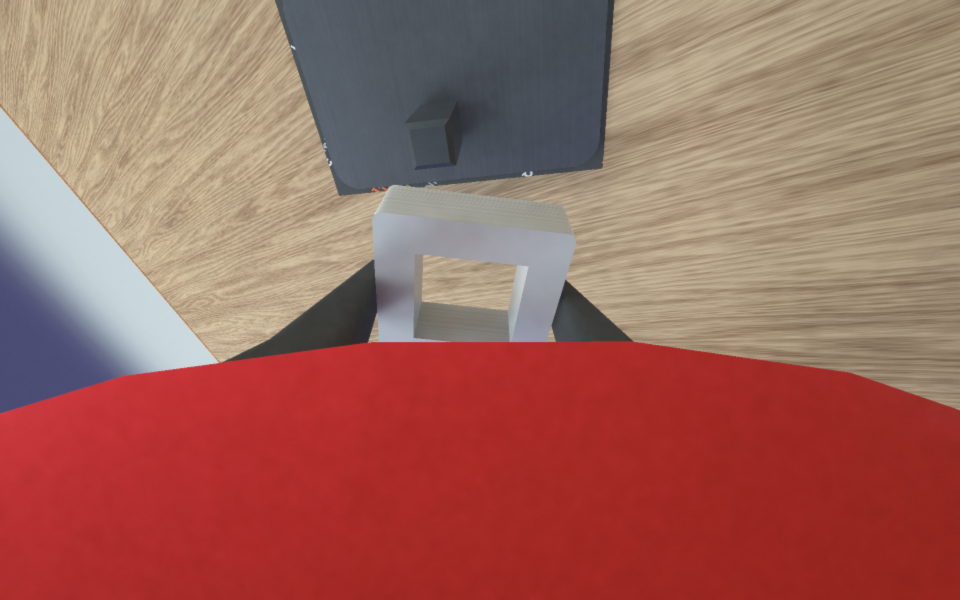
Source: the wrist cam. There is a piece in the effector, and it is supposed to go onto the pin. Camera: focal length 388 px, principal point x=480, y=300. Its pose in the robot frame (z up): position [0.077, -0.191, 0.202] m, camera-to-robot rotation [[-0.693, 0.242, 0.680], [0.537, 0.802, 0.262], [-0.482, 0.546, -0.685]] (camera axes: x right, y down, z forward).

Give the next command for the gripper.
Twist the piece 13 deg counterclockwise, as seen from its tail end. Shift the piece 19.6 mm left and 1.6 mm closer to the camera. Then push it straight on.
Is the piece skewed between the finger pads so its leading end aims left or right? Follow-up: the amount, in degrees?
right, 3 deg
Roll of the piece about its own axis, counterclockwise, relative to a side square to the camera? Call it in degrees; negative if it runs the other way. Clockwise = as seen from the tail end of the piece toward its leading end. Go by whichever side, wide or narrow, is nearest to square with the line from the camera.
-2
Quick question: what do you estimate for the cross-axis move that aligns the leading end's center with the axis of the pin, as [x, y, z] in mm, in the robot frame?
[8.3, -16.0, 8.0]
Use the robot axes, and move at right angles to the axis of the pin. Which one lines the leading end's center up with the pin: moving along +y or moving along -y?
-y
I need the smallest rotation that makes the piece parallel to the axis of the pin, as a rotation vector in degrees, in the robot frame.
[2, -1, 1]
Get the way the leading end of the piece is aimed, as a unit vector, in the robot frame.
[0.38, -0.27, -0.89]
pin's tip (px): x=430, y=146
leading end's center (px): x=469, y=269
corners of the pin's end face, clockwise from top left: x=409, y=129, x=444, y=125, x=450, y=162, x=416, y=166
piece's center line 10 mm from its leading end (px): x=467, y=296
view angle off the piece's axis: 33 deg
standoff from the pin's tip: 77.7 mm
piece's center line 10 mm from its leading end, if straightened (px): x=467, y=295
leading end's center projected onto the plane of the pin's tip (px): x=478, y=167
